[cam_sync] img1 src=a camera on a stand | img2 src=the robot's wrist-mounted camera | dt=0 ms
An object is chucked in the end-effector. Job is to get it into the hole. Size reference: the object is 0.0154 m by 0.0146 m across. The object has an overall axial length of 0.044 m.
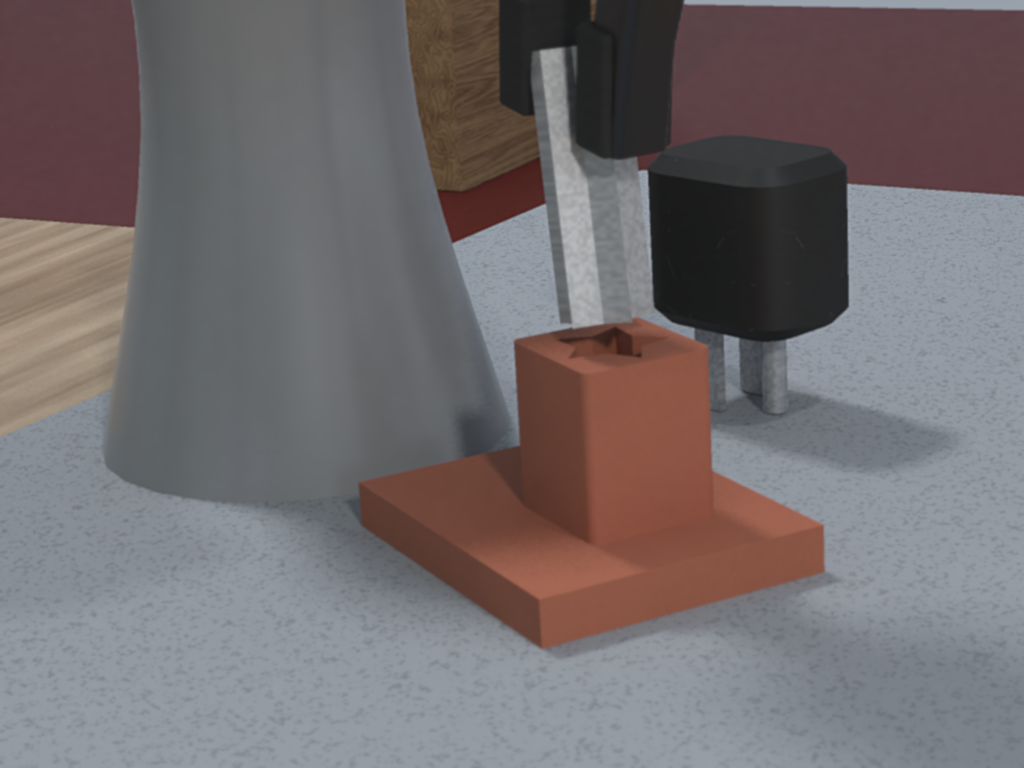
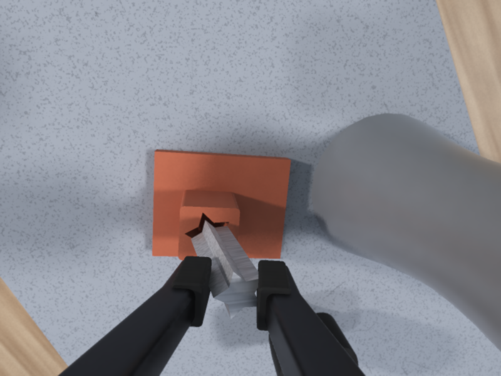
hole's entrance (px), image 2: (208, 234)
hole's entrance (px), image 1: (609, 343)
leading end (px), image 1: (606, 320)
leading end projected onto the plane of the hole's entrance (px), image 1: (607, 342)
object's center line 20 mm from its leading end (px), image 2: (222, 259)
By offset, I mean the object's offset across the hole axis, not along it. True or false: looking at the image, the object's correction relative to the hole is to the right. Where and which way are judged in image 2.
False
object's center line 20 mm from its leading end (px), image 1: (591, 196)
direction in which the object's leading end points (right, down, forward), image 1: [0.12, 0.98, 0.14]
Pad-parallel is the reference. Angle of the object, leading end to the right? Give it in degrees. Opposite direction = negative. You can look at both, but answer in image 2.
-18
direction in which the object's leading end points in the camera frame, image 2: [-0.30, -0.25, 0.92]
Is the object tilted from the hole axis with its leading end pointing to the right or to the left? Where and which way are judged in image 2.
left
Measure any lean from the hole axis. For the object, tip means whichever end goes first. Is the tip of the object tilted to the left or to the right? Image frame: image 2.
The tip is tilted to the left.
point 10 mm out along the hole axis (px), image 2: (209, 243)
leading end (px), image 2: (210, 237)
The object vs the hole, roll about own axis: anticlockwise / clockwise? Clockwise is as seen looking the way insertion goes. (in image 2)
anticlockwise
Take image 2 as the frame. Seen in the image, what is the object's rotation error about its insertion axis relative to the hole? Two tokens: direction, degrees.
anticlockwise 2
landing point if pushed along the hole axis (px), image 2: (210, 234)
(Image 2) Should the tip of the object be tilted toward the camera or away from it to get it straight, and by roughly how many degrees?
Away from the camera, 2°
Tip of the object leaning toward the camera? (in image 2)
Yes
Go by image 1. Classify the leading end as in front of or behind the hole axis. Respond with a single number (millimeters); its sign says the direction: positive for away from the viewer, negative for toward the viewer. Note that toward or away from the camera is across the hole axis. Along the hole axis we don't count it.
0.6
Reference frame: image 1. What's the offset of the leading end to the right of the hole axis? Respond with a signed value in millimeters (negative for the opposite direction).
-0.4
